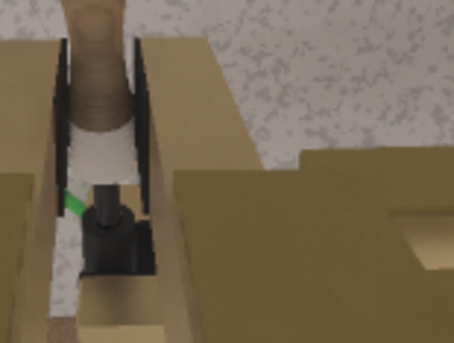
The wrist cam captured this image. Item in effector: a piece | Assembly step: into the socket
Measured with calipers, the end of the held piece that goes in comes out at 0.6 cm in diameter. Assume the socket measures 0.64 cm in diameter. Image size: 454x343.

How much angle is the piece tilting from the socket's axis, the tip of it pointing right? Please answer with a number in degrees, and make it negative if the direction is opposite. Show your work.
Tip at [108, 217]
50 mm back along its center line: [96, 45]
If it were straight, that would be at [100, 23]
The difference has a component of 4.9 px left
At about 5.0 px/mm, that's 4.9 / 5.0 = 1.0 mm
Its tail end leans asin(1.0 / 50) = 1° that way, so its tip points right
So: 1

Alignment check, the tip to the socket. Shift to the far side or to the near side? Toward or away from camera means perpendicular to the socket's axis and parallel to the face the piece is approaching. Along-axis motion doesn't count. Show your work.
Tip at [108, 217], socket at [107, 219]
Gap along the axis ≈ 3.2 mm
Pushed straight in, it lands at [108, 227]
Its miss has a component of 8.5 px to the near side
Scale that way ≈ 2.98 px/mm
Offset = 8.5 / 2.98 = 2.9 mm
So: Far side

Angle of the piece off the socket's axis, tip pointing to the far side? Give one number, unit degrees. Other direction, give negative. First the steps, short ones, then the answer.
Tip at [108, 217]
50 mm back along its center line: [96, 45]
If it were straight, that would be at [100, 23]
The difference has a component of 18.8 px to the near side
At about 2.3 px/mm, that's 18.8 / 2.3 = 8.2 mm
Its tail end leans asin(8.2 / 50) = 9° that way, so its tip points to the far side
So: 9
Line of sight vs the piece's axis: 40°
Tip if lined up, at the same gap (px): [107, 208]
